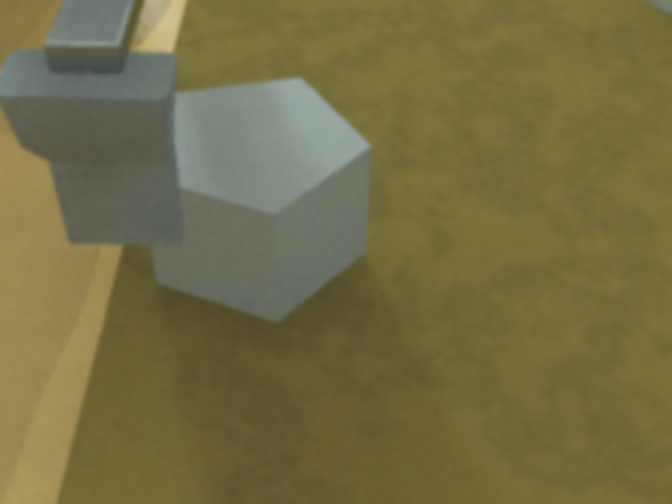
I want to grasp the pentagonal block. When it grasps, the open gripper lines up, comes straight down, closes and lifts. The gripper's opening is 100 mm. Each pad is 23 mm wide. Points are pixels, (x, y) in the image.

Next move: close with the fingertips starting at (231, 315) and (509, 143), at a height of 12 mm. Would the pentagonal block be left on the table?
Yes.
